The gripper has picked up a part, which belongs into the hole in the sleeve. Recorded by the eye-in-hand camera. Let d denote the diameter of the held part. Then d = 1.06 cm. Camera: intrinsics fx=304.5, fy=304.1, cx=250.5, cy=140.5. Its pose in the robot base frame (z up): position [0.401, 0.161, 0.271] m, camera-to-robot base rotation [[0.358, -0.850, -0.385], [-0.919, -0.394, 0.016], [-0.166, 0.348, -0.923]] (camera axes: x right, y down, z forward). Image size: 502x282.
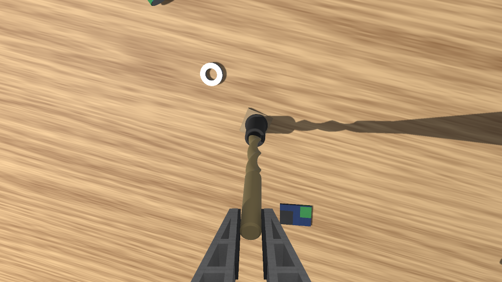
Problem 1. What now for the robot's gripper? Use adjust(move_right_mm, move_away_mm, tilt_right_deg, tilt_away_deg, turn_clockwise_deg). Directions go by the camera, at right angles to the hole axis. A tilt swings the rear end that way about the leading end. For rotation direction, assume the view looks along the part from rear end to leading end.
adjust(0.0, -0.1, -1, 0, 0)
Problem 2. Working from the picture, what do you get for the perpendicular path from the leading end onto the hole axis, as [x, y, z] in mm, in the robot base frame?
[0.1, 0.0, 0.0]
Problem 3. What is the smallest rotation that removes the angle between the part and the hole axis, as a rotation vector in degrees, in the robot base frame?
[-1, -1, 0]
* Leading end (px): (255, 138)
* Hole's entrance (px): (255, 138)
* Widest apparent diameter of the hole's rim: 13 px
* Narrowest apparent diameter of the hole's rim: 12 px
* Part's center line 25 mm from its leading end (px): (254, 150)
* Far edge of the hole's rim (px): (254, 143)
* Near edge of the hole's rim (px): (255, 132)
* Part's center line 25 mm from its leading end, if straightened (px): (253, 150)
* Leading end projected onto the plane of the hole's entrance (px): (255, 138)
